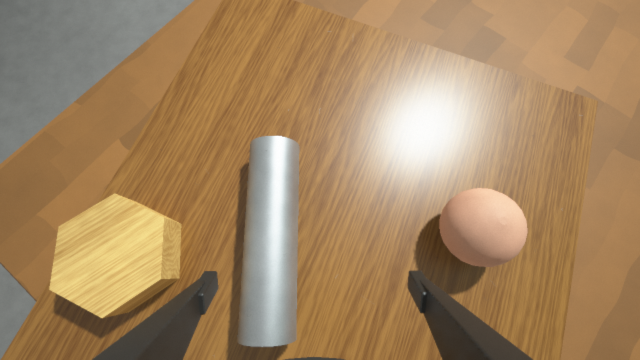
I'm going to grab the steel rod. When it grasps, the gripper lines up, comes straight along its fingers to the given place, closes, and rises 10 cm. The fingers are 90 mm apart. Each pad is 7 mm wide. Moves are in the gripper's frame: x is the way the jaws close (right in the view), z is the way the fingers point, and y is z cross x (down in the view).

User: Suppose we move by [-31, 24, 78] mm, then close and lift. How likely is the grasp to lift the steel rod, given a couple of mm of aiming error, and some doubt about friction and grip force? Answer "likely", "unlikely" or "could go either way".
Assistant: unlikely
